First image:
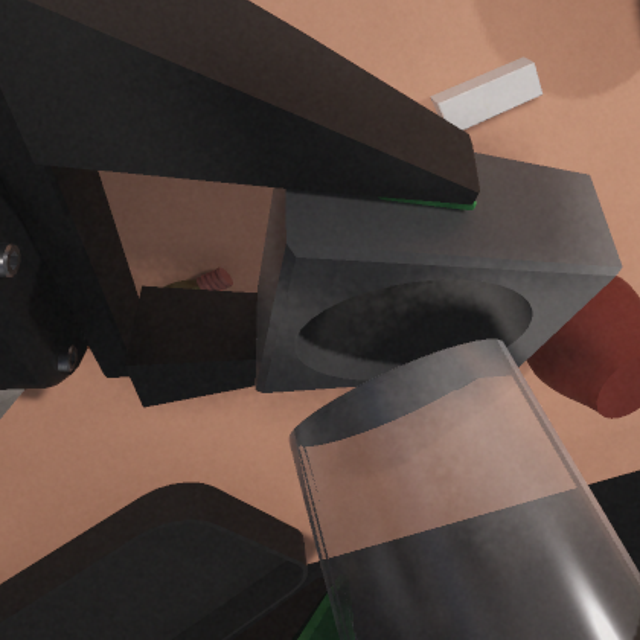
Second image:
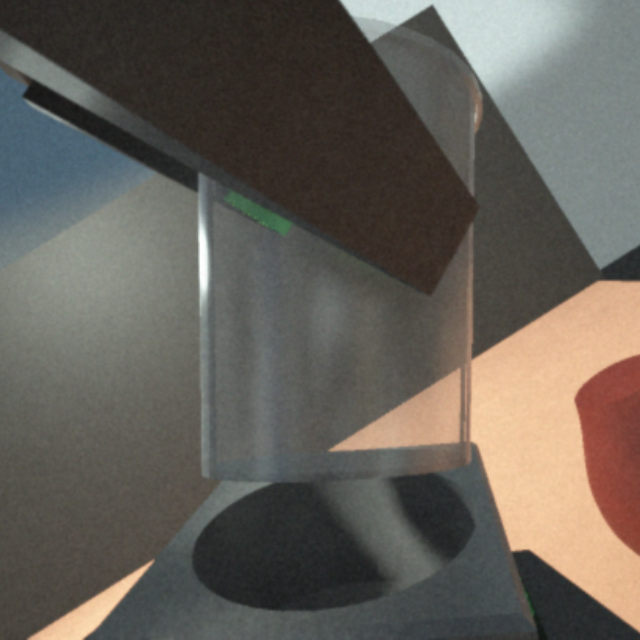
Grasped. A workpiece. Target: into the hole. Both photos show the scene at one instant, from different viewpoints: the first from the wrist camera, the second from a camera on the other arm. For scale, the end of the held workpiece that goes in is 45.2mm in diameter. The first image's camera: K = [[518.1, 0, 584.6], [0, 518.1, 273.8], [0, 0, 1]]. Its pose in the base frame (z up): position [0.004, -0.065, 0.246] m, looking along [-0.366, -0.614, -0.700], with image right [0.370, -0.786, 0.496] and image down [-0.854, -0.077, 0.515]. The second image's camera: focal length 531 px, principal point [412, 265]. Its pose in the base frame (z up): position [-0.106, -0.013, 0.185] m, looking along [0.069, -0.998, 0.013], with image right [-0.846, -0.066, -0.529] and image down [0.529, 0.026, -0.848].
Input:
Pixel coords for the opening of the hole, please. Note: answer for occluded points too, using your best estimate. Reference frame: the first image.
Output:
[422, 337]

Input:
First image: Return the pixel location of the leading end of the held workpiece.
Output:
[406, 391]

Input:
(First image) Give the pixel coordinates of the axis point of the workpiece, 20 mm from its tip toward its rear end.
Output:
[444, 481]

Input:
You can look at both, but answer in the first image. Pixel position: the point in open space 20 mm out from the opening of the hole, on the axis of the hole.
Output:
[435, 424]

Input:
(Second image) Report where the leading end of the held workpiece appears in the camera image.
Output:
[340, 464]

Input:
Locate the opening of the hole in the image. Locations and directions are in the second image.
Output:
[339, 519]

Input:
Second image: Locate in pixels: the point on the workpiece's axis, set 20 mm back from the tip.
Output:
[340, 349]

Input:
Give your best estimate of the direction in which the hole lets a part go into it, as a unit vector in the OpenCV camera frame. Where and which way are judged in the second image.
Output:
[0.08, 1.00, 0.02]

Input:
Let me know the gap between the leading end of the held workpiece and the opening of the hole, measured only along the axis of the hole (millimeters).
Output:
11.7

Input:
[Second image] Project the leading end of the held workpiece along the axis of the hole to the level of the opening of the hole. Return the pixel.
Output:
[346, 530]

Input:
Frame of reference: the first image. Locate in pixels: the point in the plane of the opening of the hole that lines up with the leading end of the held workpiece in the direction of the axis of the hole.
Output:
[400, 341]

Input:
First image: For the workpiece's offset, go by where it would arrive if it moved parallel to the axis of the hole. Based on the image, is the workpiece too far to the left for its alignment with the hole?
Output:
Yes

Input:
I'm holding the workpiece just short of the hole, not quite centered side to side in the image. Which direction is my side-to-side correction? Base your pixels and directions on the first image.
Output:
Rightward.

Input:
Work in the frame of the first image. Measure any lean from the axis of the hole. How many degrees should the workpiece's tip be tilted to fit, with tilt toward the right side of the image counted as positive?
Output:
15°

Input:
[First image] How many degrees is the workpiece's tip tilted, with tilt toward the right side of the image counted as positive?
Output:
-15°

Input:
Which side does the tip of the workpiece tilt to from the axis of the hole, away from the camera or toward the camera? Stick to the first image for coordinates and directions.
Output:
Toward

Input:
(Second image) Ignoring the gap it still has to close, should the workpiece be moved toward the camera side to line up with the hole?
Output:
No
